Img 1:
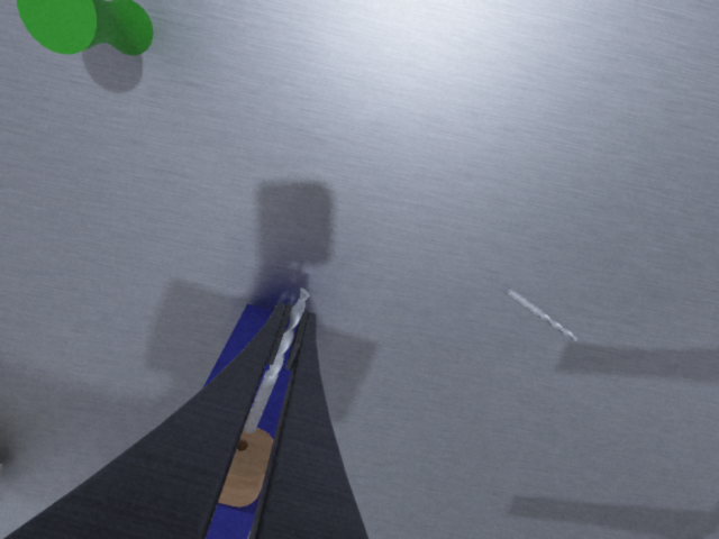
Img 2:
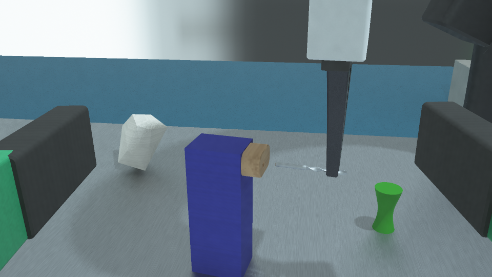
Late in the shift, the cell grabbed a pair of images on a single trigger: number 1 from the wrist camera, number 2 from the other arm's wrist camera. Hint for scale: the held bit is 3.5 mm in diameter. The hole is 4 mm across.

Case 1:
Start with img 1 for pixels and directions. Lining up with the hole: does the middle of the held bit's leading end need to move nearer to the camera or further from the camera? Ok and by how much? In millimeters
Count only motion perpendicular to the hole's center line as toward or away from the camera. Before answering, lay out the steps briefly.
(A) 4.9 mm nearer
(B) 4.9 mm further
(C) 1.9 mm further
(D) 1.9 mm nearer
Img 1: leading end at (249, 429), hole at (241, 444)
Img 2: leading end at (275, 163), hole at (263, 164)
Let g be the gap along the axis, d the offset away from img 1's camera, and s the offset to the right in img 1
s ≈ 0.7 mm
In img 1 it looks 4.5 mm out along the axis: 0.65 g + 0.76 d = 4.5
In img 2 it looks 8.6 mm out along the axis: 0.98 g + 0.09 d - 0.2 s = 8.6
Solving: g = 9.1 mm, d = -1.9 mm
Answer: C
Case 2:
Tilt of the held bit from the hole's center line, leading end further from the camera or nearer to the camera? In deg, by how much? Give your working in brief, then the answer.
If it were straight, the held bit would be seen about 42° from end-on
It's seen about 42° from end-on
Its tail end leans 42 - 42 = 0°
Answer: 0 degrees
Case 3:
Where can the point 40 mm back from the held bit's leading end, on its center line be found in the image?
(292, 323)
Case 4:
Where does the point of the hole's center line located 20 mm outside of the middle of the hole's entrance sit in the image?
(257, 397)
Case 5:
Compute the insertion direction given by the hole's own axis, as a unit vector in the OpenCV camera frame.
[-0.34, 0.86, 0.38]
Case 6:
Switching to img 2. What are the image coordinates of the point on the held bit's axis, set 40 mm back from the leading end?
(332, 171)
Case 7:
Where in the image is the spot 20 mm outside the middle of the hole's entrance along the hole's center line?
(290, 167)
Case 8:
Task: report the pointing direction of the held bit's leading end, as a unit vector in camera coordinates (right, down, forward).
[-0.95, -0.11, 0.30]
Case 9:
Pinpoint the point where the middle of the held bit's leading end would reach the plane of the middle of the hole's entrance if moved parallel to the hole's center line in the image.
(263, 162)
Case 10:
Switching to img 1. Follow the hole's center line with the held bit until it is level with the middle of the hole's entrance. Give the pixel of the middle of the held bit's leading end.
(241, 450)
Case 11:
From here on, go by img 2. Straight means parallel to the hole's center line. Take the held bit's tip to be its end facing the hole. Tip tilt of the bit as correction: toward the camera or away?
As correction, the tip should be tilted 2° toward the camera.
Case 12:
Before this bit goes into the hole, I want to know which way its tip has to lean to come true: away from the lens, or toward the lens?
Toward the lens
